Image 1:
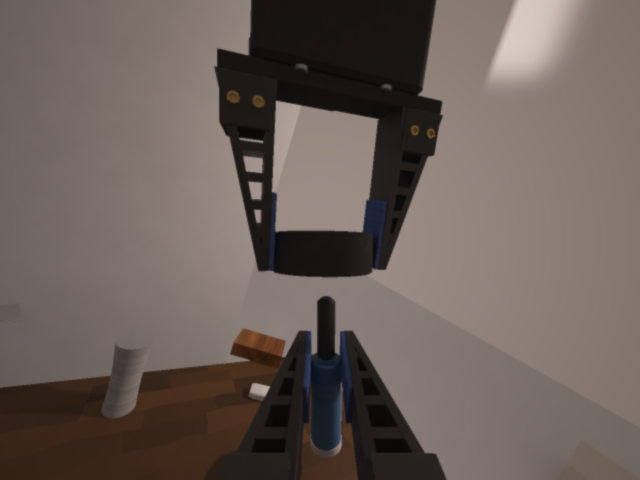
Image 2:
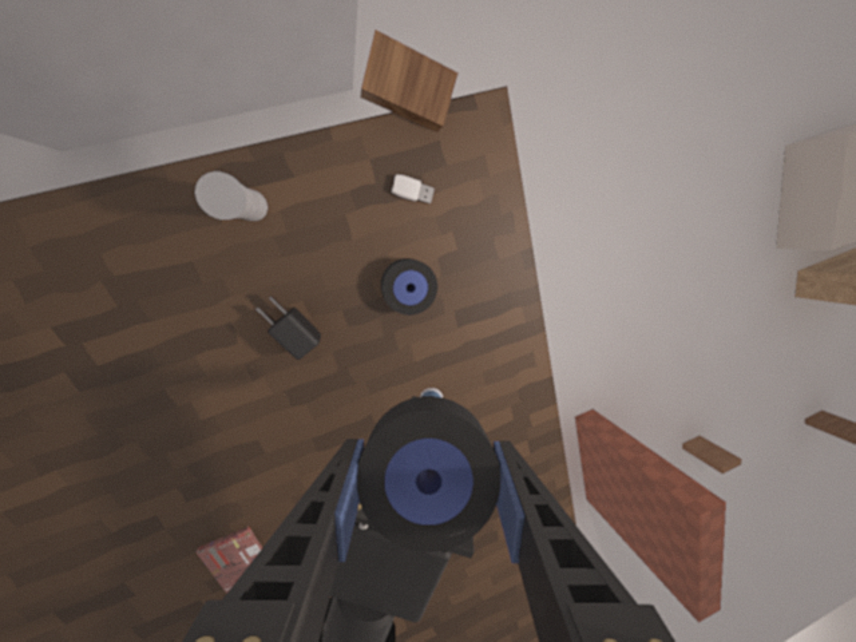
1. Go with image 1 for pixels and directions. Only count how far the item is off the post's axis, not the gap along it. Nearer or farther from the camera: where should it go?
nearer
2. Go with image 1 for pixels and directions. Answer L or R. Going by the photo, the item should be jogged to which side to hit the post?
R
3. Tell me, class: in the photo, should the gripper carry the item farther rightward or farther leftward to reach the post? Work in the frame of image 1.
It should carry it farther rightward.
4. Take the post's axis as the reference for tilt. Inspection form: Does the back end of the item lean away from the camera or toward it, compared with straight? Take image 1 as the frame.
The back end leans 5.4° away from the camera.
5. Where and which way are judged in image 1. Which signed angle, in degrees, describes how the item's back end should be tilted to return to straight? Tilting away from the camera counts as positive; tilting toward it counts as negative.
-5.4°
